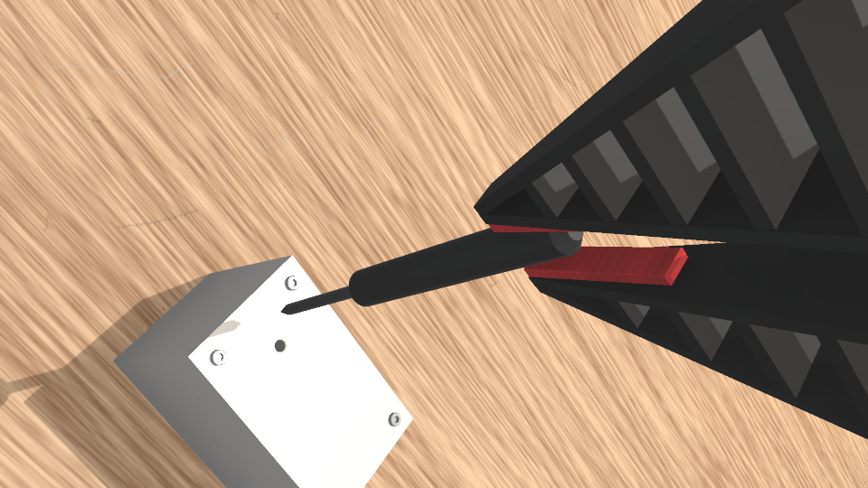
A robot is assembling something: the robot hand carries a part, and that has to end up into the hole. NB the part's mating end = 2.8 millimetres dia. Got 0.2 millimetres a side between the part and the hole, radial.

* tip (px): (281, 311)
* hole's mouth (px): (280, 345)
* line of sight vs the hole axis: 32 degrees
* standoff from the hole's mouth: 11.0 mm
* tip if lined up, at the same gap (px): (303, 344)
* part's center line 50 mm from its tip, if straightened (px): (414, 294)

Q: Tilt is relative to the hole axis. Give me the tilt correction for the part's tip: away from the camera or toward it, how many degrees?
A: Toward the camera, 4°

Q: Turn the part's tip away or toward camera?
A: toward

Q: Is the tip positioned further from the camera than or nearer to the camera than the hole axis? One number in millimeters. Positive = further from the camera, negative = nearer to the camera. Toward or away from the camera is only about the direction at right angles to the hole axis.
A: -5.8

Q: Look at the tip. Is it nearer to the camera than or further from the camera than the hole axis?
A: nearer

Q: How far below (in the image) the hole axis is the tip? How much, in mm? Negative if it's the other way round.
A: -8.7
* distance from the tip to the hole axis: 10.5 mm
